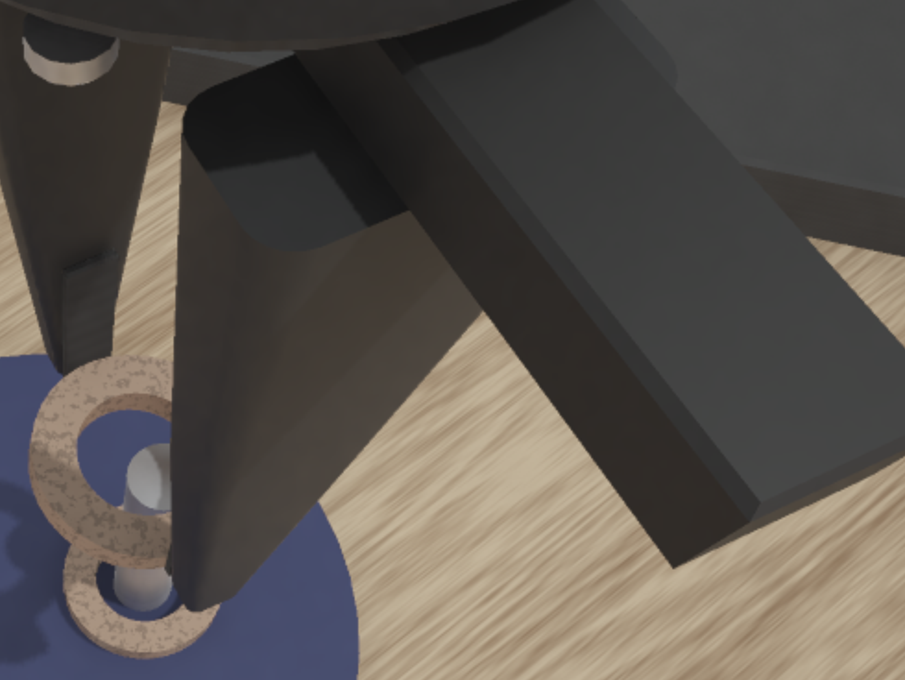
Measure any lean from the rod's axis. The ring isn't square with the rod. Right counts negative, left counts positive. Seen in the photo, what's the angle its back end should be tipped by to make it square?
9°
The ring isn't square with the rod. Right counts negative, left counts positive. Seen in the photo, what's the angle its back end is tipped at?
-9°
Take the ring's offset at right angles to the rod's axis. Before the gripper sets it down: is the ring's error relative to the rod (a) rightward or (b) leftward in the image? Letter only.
b
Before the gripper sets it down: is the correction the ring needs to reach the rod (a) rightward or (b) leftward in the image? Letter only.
a
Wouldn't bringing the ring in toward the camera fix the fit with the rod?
No
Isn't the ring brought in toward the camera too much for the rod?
Yes
